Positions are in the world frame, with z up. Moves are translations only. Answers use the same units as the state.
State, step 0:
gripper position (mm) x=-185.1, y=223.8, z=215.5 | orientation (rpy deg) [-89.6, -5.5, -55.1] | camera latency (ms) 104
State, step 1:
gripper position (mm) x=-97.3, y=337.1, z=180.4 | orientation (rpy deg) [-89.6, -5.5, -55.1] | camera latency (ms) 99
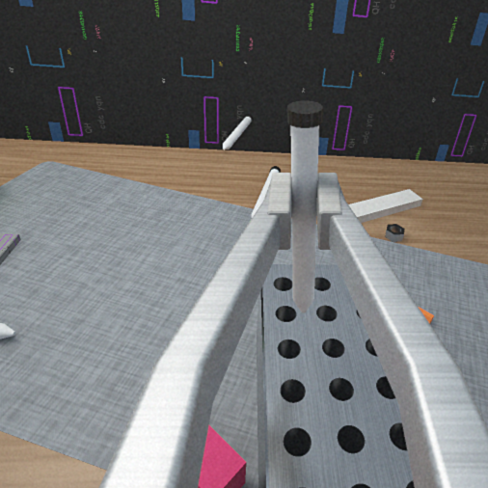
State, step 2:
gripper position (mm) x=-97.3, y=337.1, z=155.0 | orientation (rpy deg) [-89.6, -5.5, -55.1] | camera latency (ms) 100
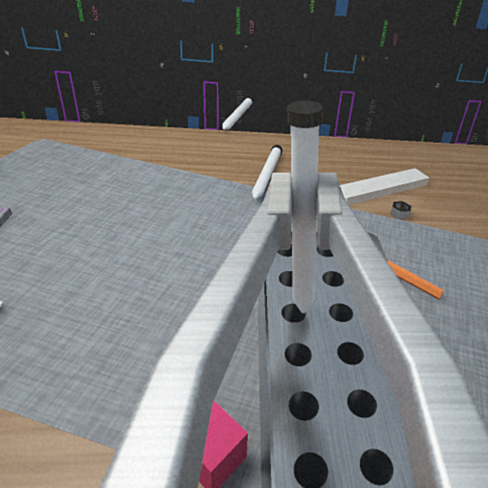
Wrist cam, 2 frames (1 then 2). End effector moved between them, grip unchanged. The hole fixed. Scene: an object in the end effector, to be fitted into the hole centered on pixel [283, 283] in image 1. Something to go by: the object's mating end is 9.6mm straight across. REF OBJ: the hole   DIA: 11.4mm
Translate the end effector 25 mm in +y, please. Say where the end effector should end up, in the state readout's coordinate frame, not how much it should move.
x=-97.3, y=362.1, z=155.0
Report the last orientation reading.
[-89.6, -5.5, -55.1]
